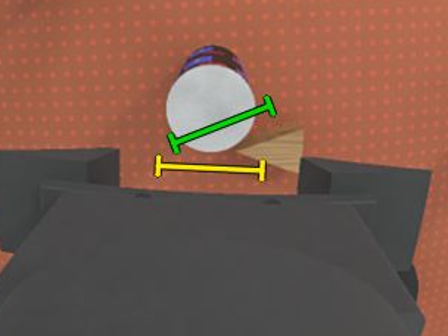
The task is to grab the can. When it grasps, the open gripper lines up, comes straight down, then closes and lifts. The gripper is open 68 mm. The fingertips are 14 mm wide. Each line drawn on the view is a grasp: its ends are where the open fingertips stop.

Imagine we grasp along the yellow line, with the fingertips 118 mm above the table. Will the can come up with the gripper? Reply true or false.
false
